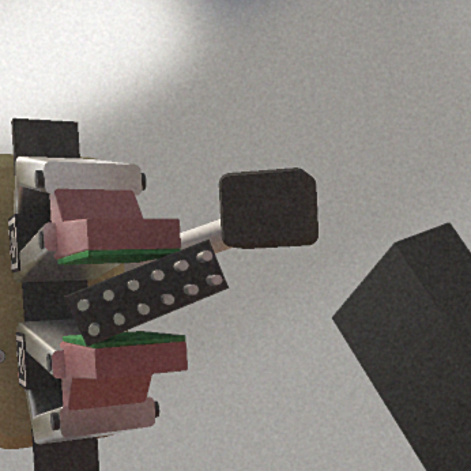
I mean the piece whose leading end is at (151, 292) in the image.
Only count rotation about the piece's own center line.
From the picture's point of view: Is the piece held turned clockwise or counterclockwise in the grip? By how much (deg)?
19.6° counterclockwise

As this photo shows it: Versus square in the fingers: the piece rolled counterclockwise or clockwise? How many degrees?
19.6° counterclockwise

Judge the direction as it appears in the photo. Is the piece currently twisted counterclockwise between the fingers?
yes
